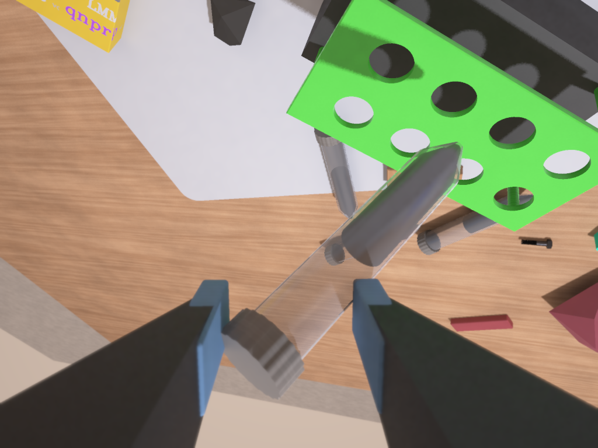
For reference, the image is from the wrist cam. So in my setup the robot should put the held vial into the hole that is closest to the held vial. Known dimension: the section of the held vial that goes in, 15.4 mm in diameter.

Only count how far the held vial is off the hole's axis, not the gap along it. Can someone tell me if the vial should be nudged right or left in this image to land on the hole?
It should be nudged left.
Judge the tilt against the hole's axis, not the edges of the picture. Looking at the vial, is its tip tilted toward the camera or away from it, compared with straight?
away
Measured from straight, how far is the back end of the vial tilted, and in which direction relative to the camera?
10°, toward the camera
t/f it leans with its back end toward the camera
true
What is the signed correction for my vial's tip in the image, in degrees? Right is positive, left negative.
-25°
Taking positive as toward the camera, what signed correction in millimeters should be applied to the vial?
-3.6 mm
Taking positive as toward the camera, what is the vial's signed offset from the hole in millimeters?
+3.6 mm
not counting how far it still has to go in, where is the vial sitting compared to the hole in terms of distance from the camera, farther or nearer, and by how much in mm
nearer, 3.6 mm
